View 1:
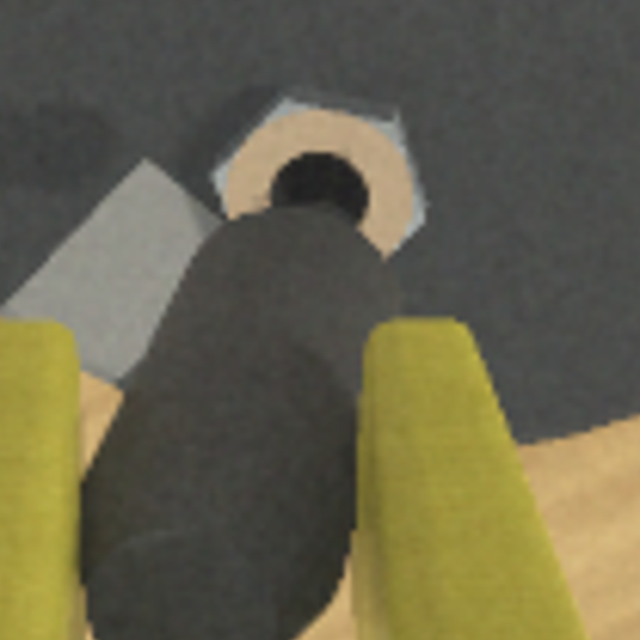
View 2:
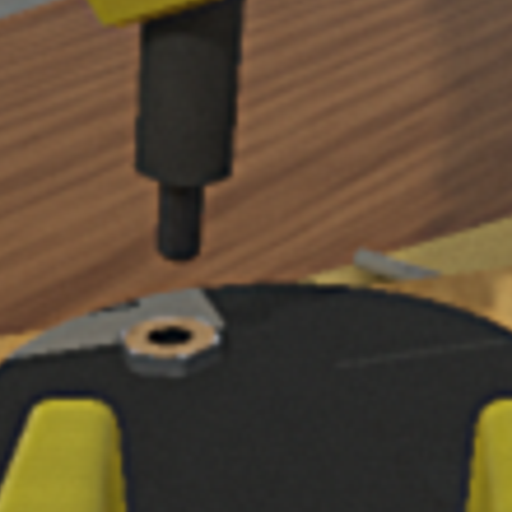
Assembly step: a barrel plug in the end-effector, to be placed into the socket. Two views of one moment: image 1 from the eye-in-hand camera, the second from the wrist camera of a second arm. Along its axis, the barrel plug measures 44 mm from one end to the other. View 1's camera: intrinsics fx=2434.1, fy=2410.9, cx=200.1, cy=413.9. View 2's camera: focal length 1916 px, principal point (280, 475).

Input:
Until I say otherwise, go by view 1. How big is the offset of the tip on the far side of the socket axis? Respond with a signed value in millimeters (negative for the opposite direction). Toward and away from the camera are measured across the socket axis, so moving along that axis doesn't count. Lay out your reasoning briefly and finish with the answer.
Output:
View 1: tip at (316, 241), socket at (319, 197)
View 2: tip at (177, 256), socket at (169, 336)
Let g be the gap along the axis, d the offset away from view 1's camera, and s the offset to the right in view 1
s ≈ 0.2 mm
In view 1 it looks 2.5 mm out along the axis: 0.4 g + 0.92 d = 2.5
In view 2 it looks 9.6 mm out along the axis: 0.91 g + 0.27 d - 0.31 s = 9.6
Solving: g = 11.3 mm, d = -2.2 mm
=> -2.2
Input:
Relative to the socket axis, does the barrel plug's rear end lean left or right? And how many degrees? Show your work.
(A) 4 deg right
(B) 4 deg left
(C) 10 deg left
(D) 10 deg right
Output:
Tip at (316, 241)
30 mm back along its center line: (234, 466)
If it were straight, that would be at (281, 514)
The difference has a component of 52.2 px left
At about 22.34 px/mm, that's 52.2 / 22.34 = 2.3 mm
Its rear end leans asin(2.3 / 30) = 4° that way, so its tip points right
=> B
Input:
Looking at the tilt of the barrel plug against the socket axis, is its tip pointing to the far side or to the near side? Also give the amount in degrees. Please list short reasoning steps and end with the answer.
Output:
If it were straight, the barrel plug would be seen about 24° from end-on
It's seen about 21° from end-on
Its rear end leans 24 - 21 = 3° to the near side, so its tip points to the far side
=> Far side, 3 deg
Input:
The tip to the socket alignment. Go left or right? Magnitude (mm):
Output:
Left, 0.2 mm
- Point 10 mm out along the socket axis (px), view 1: (309, 267)
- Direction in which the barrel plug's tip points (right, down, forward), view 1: [0.16, -0.40, 0.90]
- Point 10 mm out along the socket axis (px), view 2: (165, 261)
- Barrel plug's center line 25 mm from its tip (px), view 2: (190, 53)
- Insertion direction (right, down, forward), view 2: [0.02, 0.88, 0.48]
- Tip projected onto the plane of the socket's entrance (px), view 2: (182, 341)
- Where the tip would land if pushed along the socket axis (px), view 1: (326, 165)
